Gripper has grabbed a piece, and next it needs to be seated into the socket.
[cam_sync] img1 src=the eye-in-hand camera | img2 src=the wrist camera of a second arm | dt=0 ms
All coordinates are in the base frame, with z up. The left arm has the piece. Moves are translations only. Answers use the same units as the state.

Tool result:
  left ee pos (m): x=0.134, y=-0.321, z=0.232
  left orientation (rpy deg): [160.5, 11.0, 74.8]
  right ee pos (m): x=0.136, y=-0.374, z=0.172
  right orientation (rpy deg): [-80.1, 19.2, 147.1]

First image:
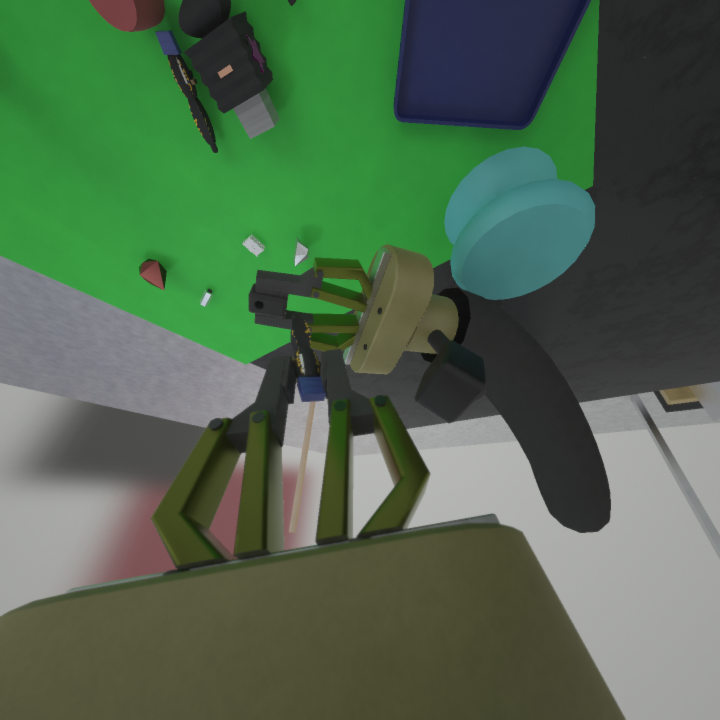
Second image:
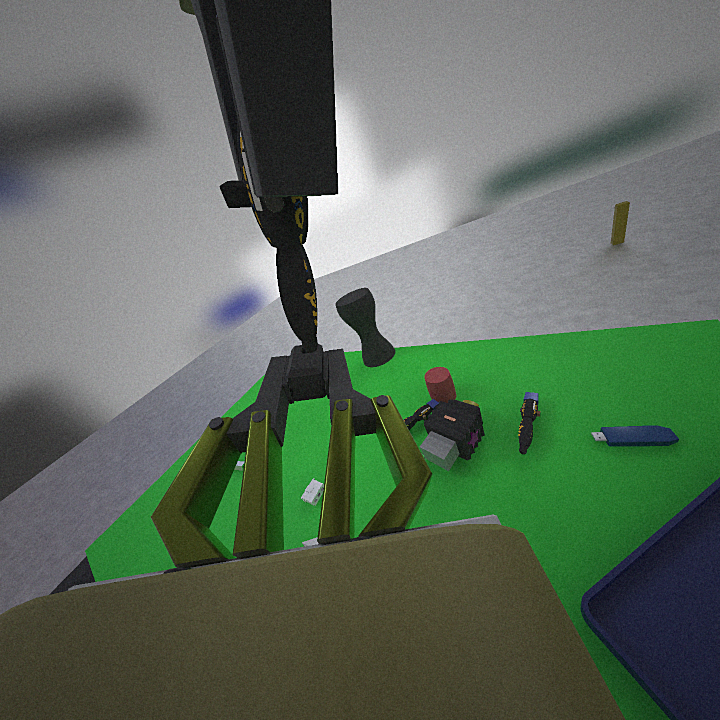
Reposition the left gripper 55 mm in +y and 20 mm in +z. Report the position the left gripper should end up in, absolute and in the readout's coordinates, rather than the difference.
x=0.134, y=-0.266, z=0.252
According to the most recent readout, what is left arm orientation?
[160.5, 11.0, 74.8]
